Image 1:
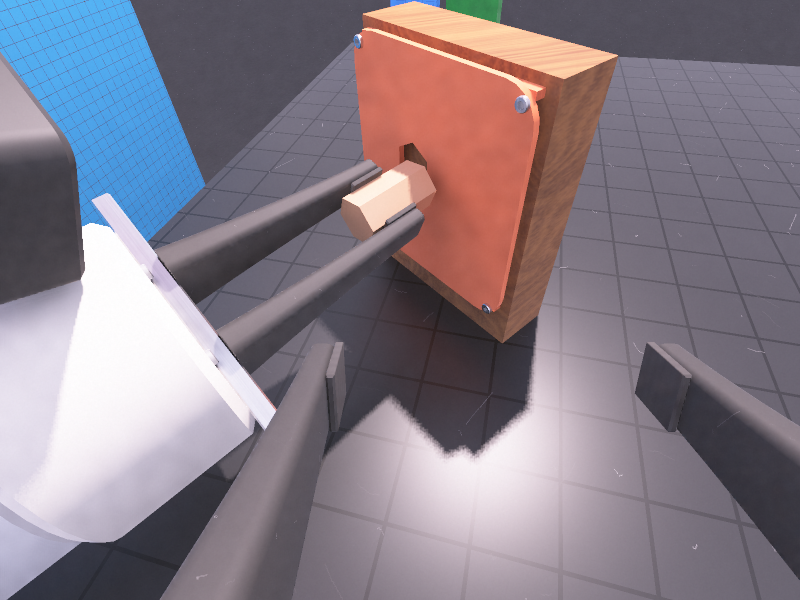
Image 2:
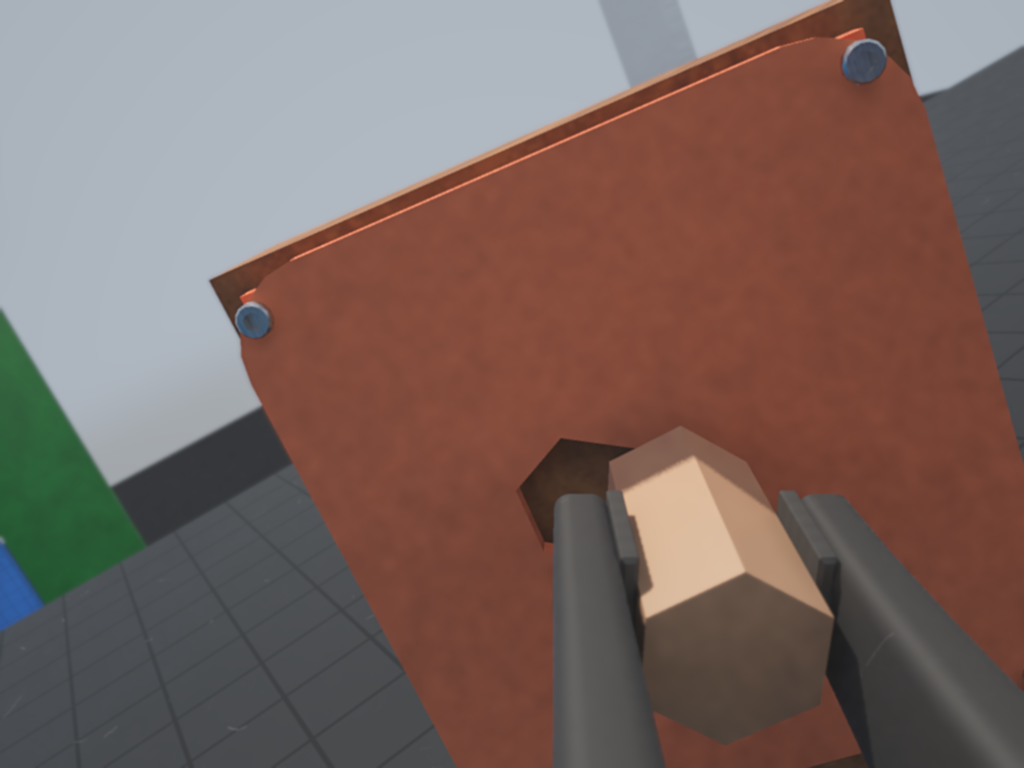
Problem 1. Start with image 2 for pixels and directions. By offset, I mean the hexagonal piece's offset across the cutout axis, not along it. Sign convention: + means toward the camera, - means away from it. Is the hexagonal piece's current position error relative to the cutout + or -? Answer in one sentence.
The error is +.
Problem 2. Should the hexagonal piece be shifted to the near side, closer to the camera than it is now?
No
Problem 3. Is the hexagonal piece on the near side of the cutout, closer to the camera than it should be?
Yes
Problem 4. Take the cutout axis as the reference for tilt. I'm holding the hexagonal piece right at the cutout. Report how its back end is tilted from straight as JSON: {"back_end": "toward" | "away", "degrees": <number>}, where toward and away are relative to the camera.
{"back_end": "away", "degrees": 3}
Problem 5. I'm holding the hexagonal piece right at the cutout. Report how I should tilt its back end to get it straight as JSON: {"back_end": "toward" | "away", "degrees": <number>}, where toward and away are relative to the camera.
{"back_end": "toward", "degrees": 3}
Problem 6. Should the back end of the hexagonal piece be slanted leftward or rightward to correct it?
It should be slanted leftward.
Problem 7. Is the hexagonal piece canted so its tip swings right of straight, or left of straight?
Left
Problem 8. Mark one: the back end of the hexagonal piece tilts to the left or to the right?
right
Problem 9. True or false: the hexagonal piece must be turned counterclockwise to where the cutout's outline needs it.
True
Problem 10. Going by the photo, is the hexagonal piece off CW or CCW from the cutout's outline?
It's off 23° CW.
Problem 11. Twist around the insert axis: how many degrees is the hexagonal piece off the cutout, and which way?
23°, clockwise
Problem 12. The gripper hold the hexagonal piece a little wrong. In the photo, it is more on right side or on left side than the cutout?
Right side
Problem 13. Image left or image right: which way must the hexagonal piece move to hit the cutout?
Image left
